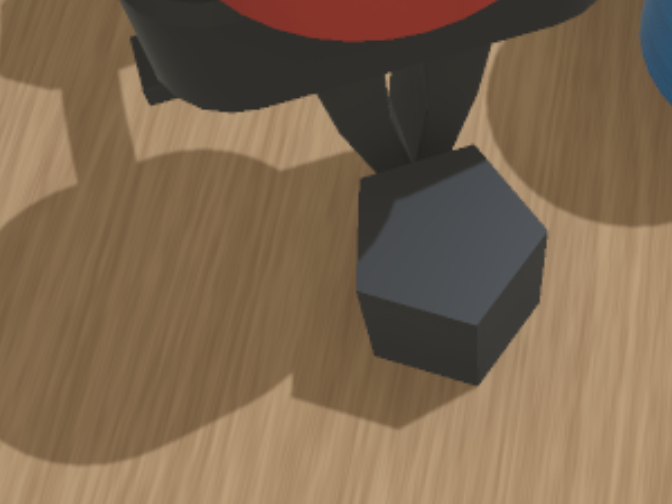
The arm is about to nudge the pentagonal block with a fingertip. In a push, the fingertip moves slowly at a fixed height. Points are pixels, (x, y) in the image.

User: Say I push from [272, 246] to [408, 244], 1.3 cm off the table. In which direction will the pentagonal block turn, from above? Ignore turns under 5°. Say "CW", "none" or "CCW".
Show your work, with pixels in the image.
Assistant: In the image, it goes mostly right.
The center of mass is at [446, 270]. Projected to the push's height, it's at [447, 285].
The push's line passes above the center of mass.
Pushing right, above the center of mass, turns it clockwise.
Answer: CW
